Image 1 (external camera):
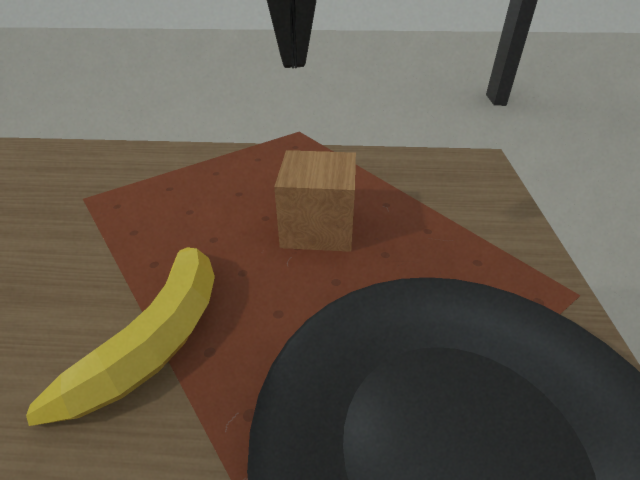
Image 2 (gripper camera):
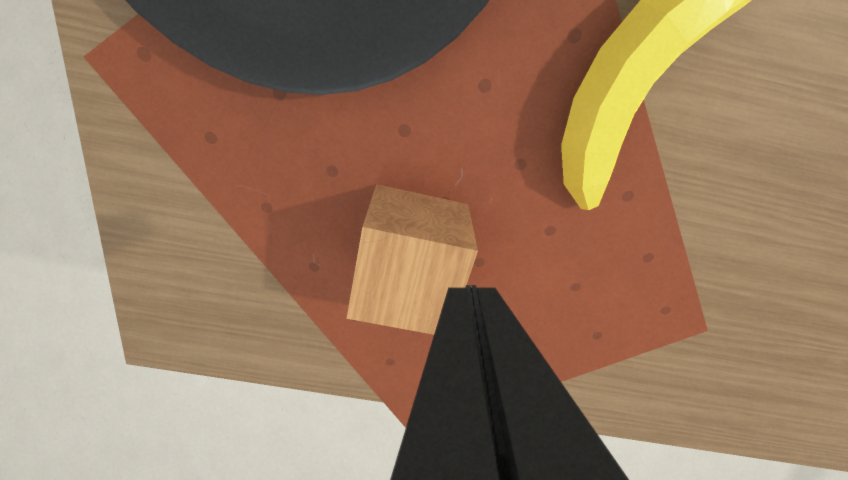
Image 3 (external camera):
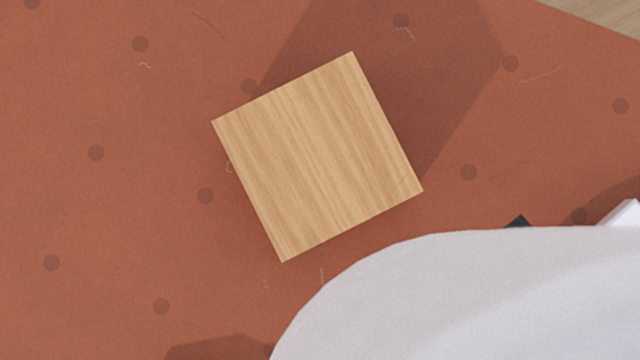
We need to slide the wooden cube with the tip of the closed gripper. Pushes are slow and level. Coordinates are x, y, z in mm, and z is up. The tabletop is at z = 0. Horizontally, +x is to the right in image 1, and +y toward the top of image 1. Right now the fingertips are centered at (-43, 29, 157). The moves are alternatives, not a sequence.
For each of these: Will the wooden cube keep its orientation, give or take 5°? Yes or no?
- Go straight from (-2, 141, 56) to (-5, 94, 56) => No
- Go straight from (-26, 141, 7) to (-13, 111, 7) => No
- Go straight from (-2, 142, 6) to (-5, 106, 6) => No
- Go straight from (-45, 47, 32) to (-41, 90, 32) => No
